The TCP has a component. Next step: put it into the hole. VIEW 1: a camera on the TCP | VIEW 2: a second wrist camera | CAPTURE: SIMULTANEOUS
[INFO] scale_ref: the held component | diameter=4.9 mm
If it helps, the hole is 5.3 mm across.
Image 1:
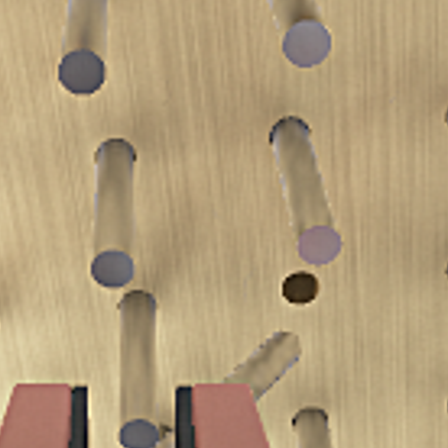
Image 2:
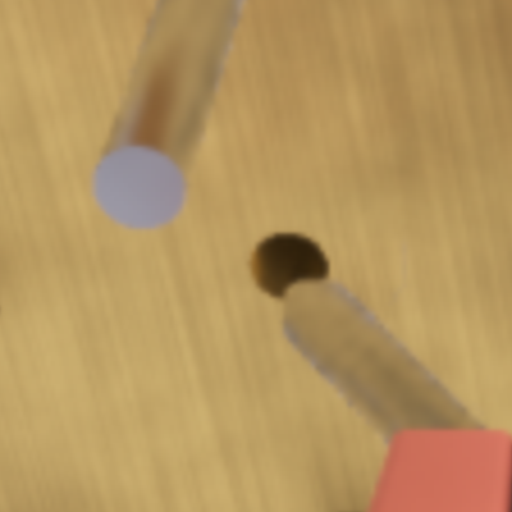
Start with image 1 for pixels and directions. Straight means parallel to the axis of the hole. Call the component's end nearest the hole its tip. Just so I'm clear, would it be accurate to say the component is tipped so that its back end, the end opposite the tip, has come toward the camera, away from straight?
Yes
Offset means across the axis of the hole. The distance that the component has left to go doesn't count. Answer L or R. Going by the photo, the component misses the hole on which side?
L
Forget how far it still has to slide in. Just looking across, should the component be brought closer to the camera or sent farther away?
closer
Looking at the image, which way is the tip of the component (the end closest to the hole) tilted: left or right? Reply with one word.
right
